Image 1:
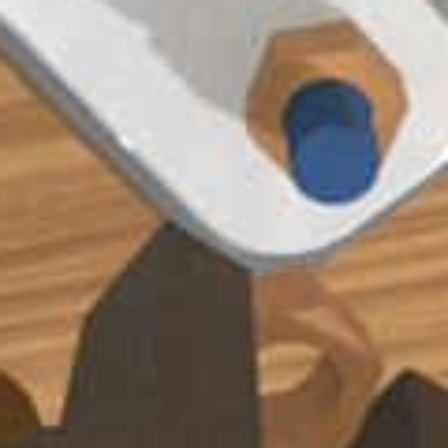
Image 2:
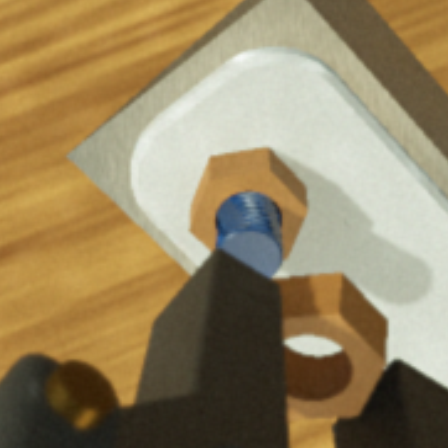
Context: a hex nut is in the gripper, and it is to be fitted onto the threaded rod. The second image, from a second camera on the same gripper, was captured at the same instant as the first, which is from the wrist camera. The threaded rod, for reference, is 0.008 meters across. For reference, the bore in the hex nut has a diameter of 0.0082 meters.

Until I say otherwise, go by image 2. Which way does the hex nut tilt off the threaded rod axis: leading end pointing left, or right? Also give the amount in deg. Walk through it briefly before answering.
Leading end at (315, 323)
10 mm back along its center line: (307, 392)
If it were straight, that would be at (321, 384)
The difference has a component of 14.9 px left
At about 10.71 px/mm, that's 14.9 / 10.71 = 1.4 mm
Its rear end leans asin(1.4 / 10) = 8° that way, so its leading end points right
=> right, 8°
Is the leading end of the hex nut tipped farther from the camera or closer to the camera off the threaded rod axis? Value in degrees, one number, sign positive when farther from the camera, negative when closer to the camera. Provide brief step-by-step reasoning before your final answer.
If it were straight, the hex nut would be seen about 35° from end-on
It's seen about 40° from end-on
Its rear end leans 40 - 35 = 5° farther from the camera, so its leading end points closer to the camera
=> -5
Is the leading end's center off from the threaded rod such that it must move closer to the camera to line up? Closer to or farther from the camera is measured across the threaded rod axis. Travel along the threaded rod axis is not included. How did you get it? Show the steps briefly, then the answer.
Image 2: leading end at (315, 323), threaded rod at (249, 258)
Image 1: leading end at (269, 346), threaded rod at (335, 168)
Let g be the gap along the axis, d the offset away from image 2's camera, and s the offset to the right in image 2
s ≈ 6.6 mm
In image 2 it looks 6.8 mm out along the axis: 0.52 g + 0.85 d - 0.04 s = 6.8
In image 1 it looks 12.6 mm out along the axis: 0.5 g - 0.86 d - 0.09 s = 12.6
Solving: g = 19.8 mm, d = -3.8 mm
=> no
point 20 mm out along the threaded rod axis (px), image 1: (356, 299)
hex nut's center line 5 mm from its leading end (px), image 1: (282, 379)
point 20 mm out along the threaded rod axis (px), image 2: (251, 361)
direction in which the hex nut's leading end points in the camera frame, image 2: [0.06, -0.50, 0.86]
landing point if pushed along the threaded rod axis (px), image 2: (305, 225)
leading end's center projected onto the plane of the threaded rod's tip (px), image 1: (259, 213)
